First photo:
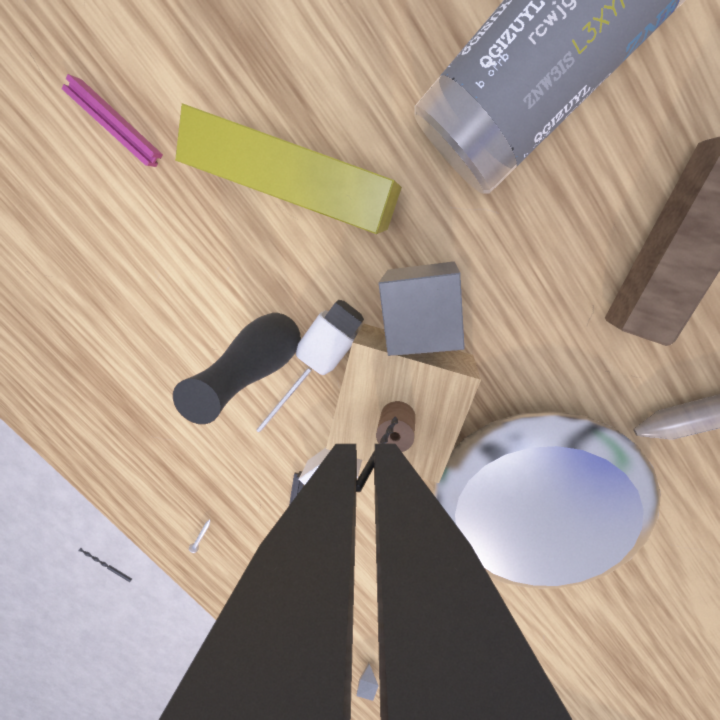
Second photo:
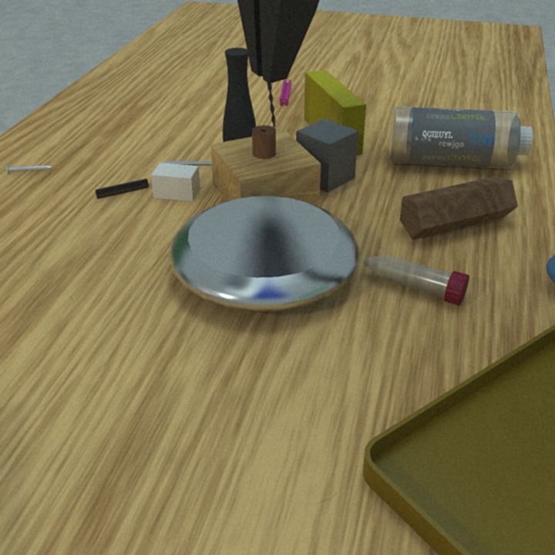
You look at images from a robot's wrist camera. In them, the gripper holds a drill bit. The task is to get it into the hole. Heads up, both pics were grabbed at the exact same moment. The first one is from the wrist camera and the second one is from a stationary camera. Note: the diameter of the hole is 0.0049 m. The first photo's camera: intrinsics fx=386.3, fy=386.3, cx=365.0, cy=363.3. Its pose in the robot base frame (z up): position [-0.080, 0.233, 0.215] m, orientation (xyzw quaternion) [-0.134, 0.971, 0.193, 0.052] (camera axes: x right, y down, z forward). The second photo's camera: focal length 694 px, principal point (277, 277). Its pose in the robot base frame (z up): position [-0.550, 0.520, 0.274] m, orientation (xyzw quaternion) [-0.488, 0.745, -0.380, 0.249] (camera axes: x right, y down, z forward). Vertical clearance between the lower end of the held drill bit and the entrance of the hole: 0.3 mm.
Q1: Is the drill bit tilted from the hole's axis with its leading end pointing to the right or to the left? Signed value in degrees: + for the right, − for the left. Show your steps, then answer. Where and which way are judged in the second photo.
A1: Leading end at (274, 126)
30 mm back along its center line: (269, 87)
If it were straight, that would be at (274, 88)
The difference has a component of 4.4 px to the left
At about 1.34 px/mm, that's 4.4 / 1.34 = 3.3 mm
Its back end leans asin(3.3 / 30) = 6° that way, so its leading end points to the right
So: 6
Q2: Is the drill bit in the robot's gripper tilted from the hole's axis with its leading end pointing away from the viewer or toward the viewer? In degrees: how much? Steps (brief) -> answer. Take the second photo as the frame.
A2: If it were straight, the drill bit would be seen about 66° from end-on
It's seen about 75° from end-on
Its back end leans 75 - 66 = 9° away from the viewer, so its leading end points toward the viewer
So: Toward, 9°
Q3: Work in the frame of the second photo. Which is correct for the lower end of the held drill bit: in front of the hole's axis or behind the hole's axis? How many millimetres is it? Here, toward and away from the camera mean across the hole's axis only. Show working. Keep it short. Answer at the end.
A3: The second photo: leading end at (274, 126), hole at (263, 130)
The first photo: leading end at (396, 419), hole at (394, 436)
Let g be the gap along the axis, d the offset away from the second photo's camera, and s the offset to the right in the second photo
s ≈ 7.9 mm
In the second photo it looks 2.5 mm out along the axis: 0.91 g + 0.41 d = 2.5
In the first photo it looks -0.6 mm across the axis (right is positive): -0.86 d + 0.51 s = -0.6
Solving: g = 0.3 mm, d = 5.4 mm
So: Behind, 5.4 mm
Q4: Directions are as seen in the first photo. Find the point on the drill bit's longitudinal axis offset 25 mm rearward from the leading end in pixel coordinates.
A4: (380, 447)
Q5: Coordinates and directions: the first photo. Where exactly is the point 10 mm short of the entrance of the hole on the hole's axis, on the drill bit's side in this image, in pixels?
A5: (393, 448)
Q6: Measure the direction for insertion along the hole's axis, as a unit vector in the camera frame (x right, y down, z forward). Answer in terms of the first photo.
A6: [0.15, -0.36, 0.92]
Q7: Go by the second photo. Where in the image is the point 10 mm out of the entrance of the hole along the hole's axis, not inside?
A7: (263, 117)
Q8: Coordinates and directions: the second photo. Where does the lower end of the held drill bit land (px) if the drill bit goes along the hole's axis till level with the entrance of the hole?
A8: (274, 127)
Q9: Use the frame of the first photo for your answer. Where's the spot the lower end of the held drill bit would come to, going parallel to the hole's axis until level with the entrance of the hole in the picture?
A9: (396, 419)
